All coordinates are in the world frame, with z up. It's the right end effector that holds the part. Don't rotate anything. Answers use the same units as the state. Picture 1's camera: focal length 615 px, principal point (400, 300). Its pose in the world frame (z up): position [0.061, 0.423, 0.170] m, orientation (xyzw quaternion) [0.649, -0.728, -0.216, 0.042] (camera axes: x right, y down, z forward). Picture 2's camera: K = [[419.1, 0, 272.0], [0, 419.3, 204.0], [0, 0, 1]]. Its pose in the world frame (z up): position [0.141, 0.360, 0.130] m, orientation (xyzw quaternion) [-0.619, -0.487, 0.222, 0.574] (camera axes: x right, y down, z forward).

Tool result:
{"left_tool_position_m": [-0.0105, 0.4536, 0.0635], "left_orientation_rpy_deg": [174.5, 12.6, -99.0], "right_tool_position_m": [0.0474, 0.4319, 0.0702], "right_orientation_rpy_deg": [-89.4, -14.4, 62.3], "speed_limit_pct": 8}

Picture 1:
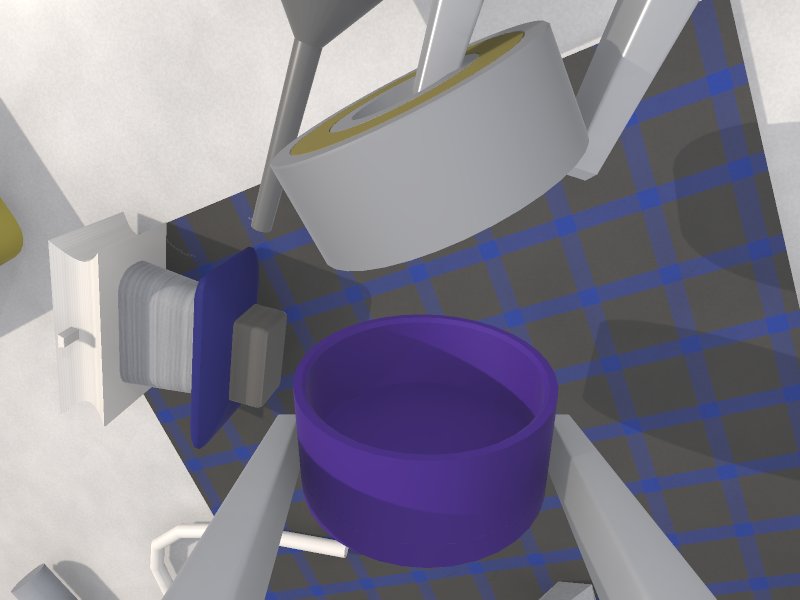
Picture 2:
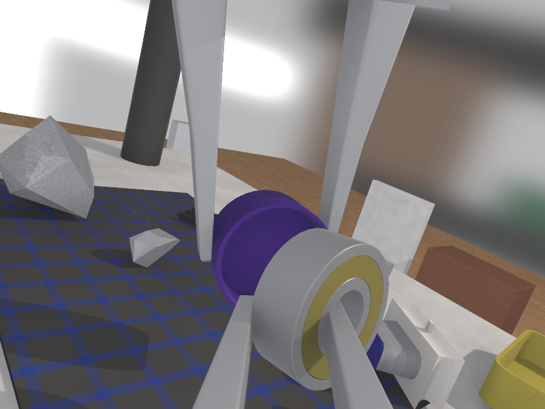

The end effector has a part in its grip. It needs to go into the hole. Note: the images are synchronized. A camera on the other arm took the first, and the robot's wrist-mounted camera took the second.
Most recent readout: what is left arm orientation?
[174.5, 12.6, -99.0]
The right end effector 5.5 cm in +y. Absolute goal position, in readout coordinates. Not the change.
[0.0474, 0.4869, 0.0702]
